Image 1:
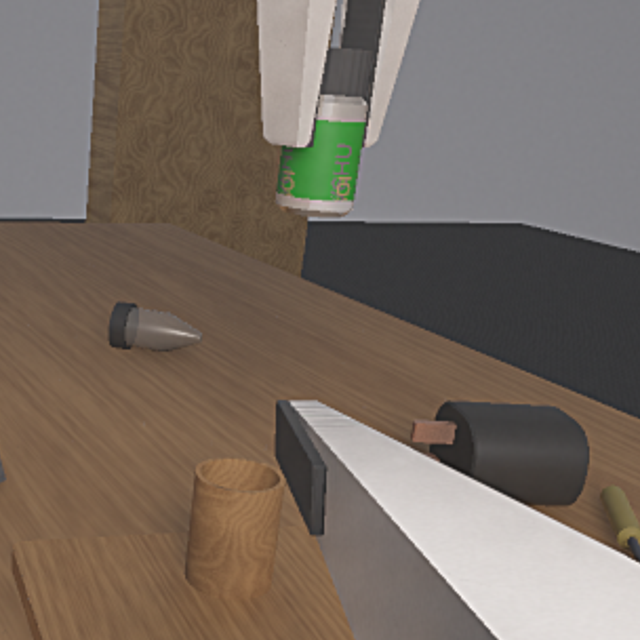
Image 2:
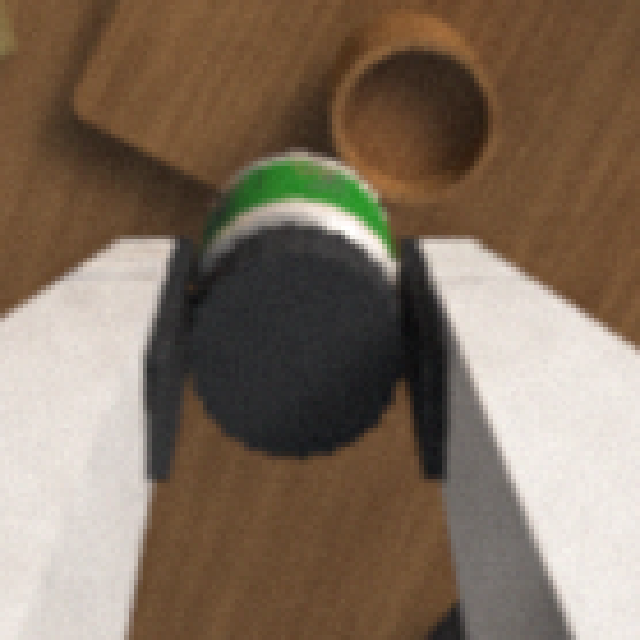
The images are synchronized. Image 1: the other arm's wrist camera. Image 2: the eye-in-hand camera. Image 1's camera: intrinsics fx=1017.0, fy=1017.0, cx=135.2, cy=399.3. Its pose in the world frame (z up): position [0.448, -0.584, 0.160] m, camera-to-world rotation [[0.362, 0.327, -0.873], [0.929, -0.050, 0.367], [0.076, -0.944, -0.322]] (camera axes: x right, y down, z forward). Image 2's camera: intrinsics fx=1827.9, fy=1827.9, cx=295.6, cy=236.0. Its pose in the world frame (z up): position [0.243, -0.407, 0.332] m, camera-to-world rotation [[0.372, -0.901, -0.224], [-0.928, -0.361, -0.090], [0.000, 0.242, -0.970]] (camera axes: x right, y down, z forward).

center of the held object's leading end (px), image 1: (312, 212)
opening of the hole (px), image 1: (240, 474)
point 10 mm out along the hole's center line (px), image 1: (243, 443)
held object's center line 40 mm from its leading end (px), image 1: (332, 66)
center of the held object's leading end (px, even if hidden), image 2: (296, 242)
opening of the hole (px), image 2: (416, 122)
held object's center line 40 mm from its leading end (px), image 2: (296, 342)
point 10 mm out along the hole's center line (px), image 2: (420, 134)
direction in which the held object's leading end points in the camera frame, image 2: [0.00, -0.24, 0.97]
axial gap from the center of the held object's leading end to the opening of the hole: 77.1 mm
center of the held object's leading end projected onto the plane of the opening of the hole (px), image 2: (296, 124)
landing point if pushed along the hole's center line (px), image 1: (280, 460)
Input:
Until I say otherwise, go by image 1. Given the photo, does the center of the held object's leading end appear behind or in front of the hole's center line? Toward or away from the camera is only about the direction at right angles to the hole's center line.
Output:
behind
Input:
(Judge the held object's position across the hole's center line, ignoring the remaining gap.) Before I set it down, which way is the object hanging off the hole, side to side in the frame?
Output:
Right
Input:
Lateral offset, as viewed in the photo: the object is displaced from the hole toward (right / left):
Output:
Right
